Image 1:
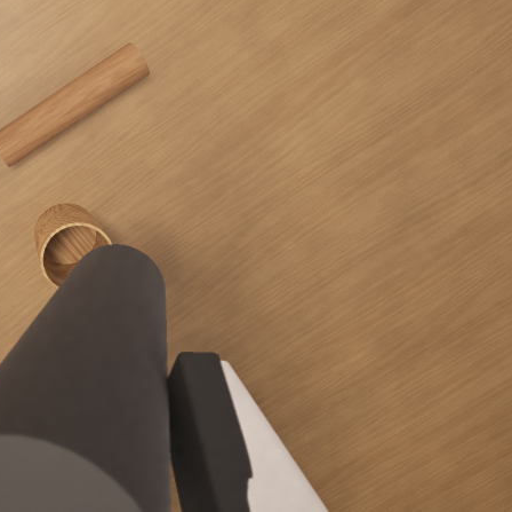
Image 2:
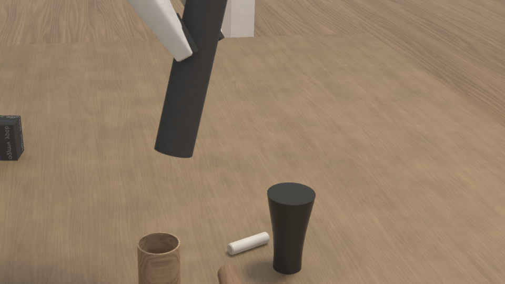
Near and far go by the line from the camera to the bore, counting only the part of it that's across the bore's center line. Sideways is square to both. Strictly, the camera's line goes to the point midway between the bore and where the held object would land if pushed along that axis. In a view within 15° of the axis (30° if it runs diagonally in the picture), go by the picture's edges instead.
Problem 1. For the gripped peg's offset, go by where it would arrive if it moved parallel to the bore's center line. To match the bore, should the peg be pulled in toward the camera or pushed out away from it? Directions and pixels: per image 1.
Pushed out

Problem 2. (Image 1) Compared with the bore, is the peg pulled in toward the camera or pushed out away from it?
Pulled in

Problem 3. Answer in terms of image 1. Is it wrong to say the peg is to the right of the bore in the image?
No

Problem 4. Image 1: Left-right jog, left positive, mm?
7.7 mm

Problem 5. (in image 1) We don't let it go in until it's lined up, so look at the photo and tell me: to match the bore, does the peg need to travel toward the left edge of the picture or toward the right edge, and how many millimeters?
Toward the left edge, 7.7 mm

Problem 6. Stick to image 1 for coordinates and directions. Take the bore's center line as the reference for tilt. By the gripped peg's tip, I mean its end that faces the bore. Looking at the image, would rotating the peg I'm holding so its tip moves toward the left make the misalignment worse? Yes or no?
No

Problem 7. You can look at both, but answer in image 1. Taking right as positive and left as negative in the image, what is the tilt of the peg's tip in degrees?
11°

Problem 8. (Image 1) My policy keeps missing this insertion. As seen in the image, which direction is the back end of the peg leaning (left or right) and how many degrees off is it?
Left, 11 degrees

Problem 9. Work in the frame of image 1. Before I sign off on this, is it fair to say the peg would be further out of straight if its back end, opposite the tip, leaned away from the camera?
No

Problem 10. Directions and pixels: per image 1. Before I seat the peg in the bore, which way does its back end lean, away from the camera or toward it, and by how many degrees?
Toward the camera, by 13 degrees.
